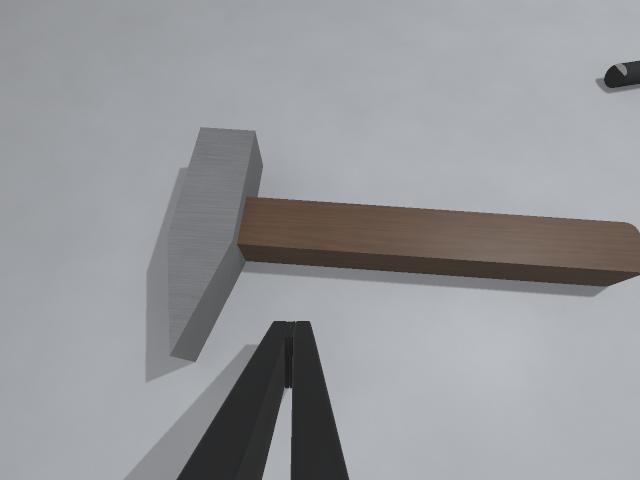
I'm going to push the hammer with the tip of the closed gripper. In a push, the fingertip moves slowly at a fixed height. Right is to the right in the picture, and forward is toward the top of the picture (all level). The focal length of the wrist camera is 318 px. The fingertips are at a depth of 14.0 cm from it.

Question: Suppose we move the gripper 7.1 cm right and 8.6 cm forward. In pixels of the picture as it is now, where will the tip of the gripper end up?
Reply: (425, 184)

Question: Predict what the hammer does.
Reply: It slides, and turns counterclockwise by about 25° (seen from above).

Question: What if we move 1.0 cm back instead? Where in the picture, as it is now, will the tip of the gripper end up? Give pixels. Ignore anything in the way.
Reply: (290, 369)

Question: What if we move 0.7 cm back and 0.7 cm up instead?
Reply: (290, 359)
